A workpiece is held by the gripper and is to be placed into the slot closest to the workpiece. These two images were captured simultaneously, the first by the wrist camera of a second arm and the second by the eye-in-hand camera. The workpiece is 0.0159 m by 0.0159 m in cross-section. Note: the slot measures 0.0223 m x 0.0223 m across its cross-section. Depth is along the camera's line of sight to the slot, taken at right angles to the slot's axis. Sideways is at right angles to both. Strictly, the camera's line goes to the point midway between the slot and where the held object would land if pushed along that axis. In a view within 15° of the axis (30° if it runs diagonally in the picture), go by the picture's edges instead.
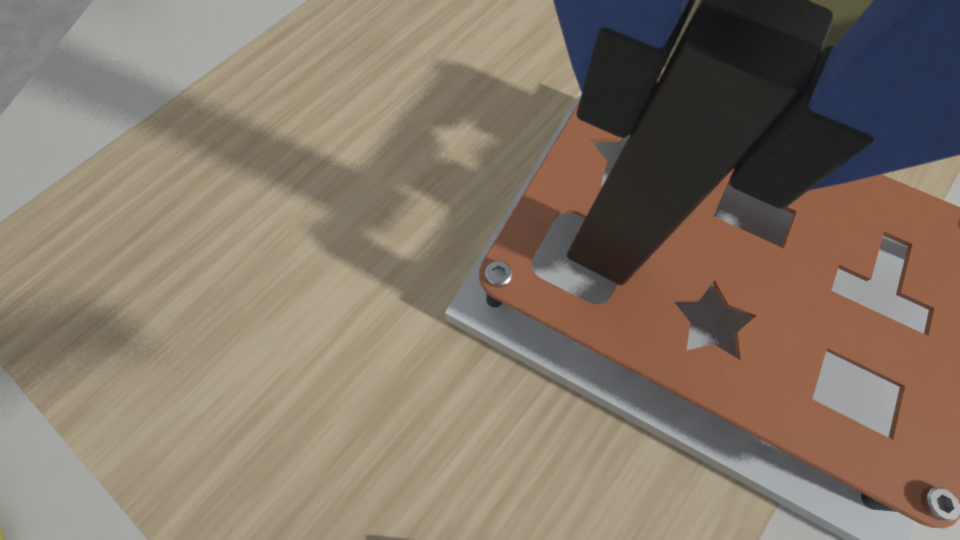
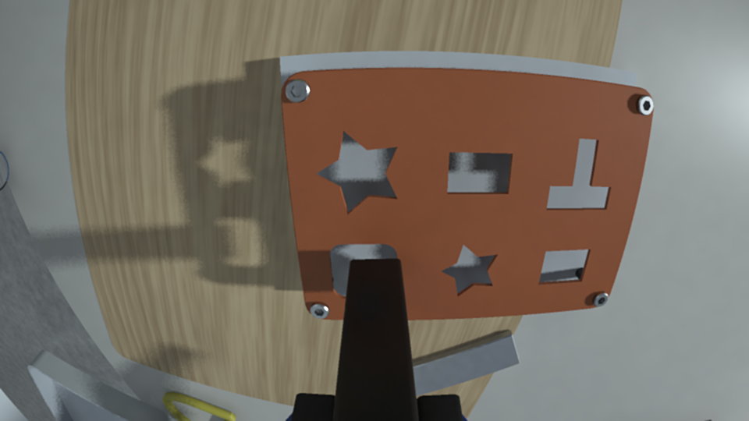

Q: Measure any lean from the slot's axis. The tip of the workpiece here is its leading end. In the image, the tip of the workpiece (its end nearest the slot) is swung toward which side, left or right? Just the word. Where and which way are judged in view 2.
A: left
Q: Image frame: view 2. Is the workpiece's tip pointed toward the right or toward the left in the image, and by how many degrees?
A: Toward the left, 1.7°
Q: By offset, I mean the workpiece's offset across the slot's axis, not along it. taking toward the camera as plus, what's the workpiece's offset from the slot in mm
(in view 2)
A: +2.2 mm
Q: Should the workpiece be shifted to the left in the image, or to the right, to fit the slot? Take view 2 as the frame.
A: It should be shifted to the left.
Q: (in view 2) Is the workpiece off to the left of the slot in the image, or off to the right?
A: It's off to the right.
